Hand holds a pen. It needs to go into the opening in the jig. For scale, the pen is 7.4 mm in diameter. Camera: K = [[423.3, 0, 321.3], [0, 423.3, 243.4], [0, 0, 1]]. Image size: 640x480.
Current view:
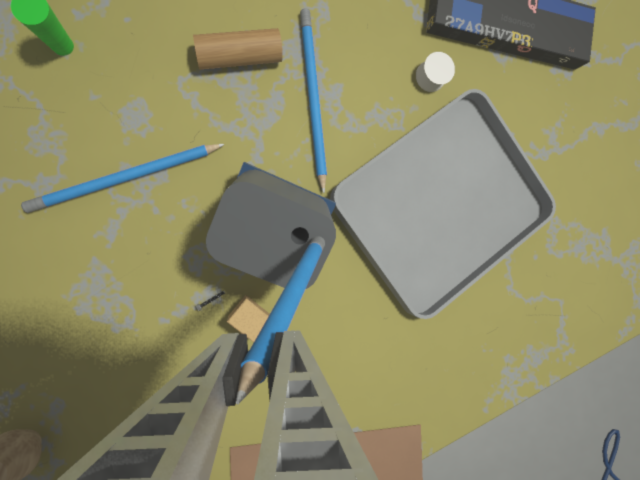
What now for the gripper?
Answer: Swing the pen's rear end 11° right, pivoting on its leading end. Shift the pen 9 mm left and 4 mm toward the camera. Then push it straight in.
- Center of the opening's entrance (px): [299, 235]
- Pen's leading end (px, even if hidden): [318, 242]
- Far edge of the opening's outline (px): [300, 244]
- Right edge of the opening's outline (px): [308, 234]
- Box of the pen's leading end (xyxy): [313, 237, 323, 247]
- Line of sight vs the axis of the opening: 16°
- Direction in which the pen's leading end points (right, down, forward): [0.13, -0.28, 0.95]
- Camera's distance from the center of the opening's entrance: 22.4 cm
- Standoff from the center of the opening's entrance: 3 mm
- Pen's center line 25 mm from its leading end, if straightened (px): [320, 257]
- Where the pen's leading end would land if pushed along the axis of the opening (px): [318, 240]
